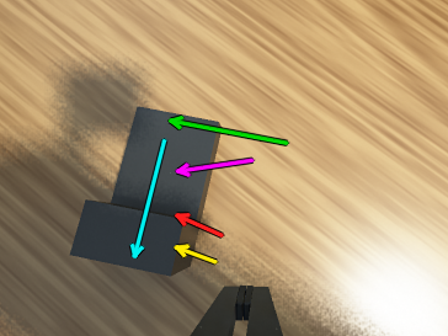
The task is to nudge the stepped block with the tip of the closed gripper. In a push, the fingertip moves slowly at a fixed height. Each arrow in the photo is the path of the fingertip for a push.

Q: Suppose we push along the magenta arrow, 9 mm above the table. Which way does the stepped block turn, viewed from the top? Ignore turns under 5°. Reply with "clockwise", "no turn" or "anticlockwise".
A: anticlockwise

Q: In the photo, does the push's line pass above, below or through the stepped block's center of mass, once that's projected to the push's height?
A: Above it

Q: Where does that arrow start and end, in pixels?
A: From (251, 160) to (178, 171)
